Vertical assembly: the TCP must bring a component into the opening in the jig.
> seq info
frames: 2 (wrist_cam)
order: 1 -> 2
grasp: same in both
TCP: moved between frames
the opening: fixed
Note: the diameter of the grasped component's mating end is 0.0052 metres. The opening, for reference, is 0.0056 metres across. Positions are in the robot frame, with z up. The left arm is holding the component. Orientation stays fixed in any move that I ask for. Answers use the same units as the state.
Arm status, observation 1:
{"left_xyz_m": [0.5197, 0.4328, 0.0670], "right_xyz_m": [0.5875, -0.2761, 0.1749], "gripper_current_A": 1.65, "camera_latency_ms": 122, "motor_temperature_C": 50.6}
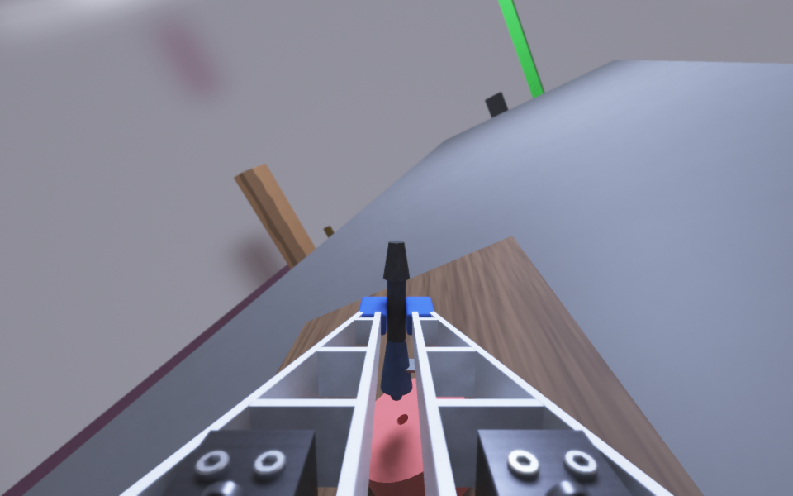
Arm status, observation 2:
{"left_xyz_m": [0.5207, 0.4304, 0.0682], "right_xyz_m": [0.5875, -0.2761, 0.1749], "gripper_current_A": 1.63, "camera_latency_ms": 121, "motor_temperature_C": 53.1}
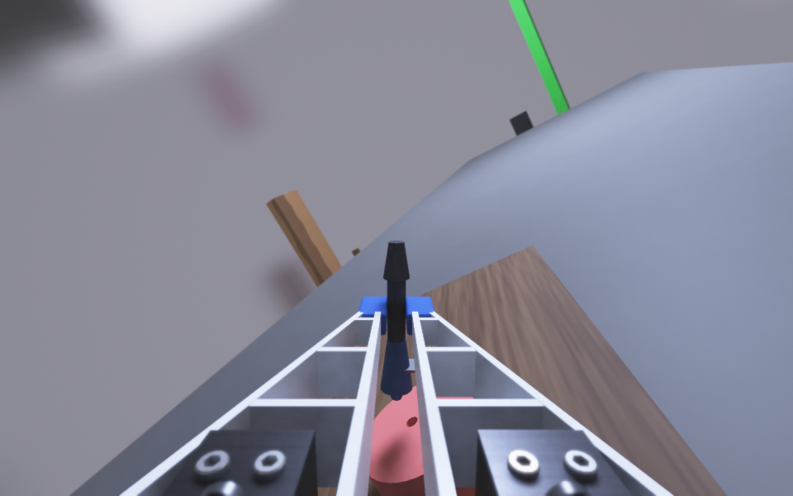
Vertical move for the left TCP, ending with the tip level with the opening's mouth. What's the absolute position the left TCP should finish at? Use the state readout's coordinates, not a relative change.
[0.5207, 0.4304, 0.0559]
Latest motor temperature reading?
53.1 C
